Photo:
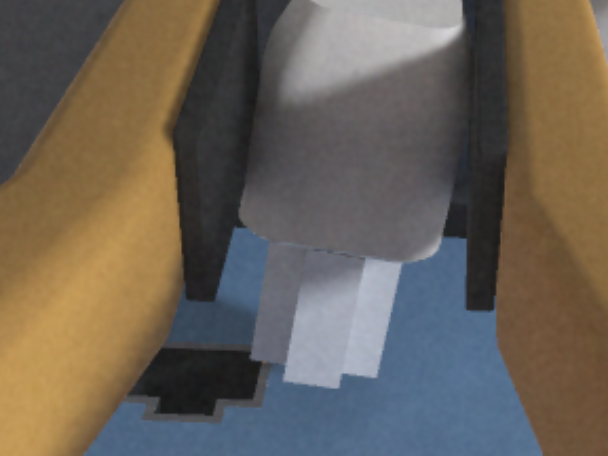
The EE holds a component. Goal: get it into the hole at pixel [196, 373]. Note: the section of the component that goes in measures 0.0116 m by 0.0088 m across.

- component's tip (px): x=317, y=347
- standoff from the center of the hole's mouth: 4.6 mm
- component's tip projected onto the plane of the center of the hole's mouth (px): x=317, y=385
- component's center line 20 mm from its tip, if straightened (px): x=316, y=166

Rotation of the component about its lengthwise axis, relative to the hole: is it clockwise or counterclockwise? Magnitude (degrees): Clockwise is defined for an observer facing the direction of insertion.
1 degree counterclockwise

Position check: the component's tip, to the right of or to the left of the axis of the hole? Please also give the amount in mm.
11.2 mm right

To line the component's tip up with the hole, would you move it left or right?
left

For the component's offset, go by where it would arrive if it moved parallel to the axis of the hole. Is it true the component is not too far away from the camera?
Yes

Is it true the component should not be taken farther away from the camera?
No
